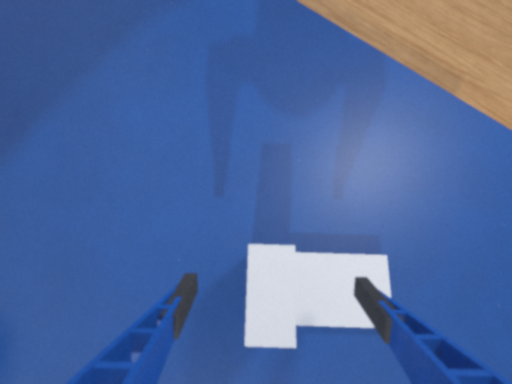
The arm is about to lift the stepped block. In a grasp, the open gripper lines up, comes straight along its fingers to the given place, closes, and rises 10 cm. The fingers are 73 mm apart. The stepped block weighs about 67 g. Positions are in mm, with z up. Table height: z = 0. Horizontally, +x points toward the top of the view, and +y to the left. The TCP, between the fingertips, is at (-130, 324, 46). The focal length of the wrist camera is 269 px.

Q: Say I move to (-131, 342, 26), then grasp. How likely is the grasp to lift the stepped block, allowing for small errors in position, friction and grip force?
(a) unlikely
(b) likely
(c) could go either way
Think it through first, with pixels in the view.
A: Open fingertips: (171, 283) and (307, 286)
Their height above the table: 26 mm
Way in: clear.
The fingers overlap it by 36 mm from their tips.
Width at the pads: 20 mm
Once gripped, the pads press on it head-on.
Weight: about 67 g
Center of mass: (293, 288)
The pads can hold that.
Answer: b

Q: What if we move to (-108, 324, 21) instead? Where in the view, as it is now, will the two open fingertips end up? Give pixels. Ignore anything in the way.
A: (208, 240) and (334, 243)

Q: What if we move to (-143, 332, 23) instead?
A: (189, 305) and (325, 308)
